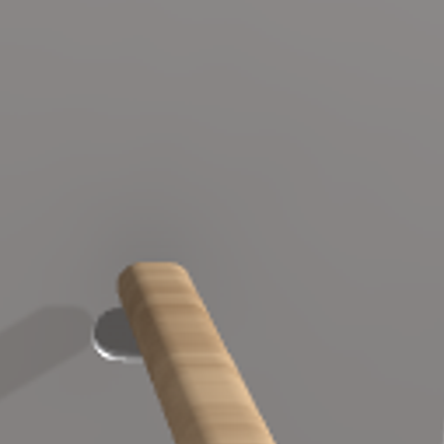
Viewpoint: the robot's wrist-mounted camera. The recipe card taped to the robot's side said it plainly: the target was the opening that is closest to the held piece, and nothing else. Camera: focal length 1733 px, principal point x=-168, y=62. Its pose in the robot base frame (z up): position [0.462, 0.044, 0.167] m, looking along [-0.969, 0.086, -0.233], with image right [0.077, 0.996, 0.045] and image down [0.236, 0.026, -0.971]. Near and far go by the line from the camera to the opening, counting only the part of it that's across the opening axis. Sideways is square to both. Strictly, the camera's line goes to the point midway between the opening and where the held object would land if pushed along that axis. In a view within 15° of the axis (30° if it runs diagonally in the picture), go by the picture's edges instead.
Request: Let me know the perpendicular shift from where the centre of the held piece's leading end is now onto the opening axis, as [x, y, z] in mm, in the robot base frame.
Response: [-0.1, -1.1, -6.2]
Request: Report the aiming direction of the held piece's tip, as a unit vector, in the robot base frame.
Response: [-0.99, 0.11, -0.02]
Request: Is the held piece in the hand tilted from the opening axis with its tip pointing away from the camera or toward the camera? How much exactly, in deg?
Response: 2 degrees away
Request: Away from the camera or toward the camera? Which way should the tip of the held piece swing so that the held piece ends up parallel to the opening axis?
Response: Toward
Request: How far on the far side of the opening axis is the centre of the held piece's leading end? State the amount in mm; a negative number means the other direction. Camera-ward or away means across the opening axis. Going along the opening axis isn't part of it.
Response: -5
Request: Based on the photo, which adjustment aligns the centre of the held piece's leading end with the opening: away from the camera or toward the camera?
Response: Away
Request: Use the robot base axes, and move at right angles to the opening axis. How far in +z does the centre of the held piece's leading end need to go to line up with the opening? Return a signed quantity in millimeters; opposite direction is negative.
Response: -6
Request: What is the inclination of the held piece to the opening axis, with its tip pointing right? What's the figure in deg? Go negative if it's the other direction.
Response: 1
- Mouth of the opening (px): x=132, y=334
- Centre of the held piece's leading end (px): x=153, y=285
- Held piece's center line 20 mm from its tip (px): x=188, y=363
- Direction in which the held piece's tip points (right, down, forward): [0.03, -0.22, 0.98]
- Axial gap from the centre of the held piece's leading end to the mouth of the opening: 2 mm
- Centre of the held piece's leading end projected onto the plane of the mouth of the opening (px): x=149, y=277
